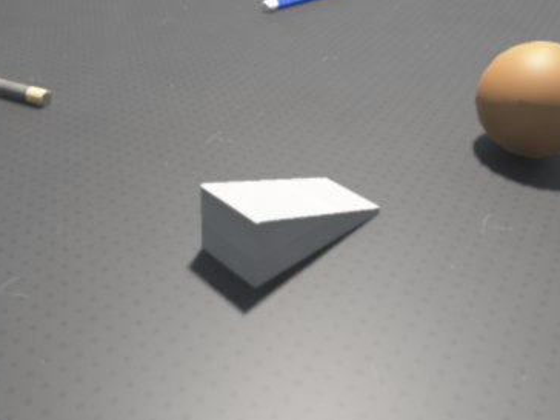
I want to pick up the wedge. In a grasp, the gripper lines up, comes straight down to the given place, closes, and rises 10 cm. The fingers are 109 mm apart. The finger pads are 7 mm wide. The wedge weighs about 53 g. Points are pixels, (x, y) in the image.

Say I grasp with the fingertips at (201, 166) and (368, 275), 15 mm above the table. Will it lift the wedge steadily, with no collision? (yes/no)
yes
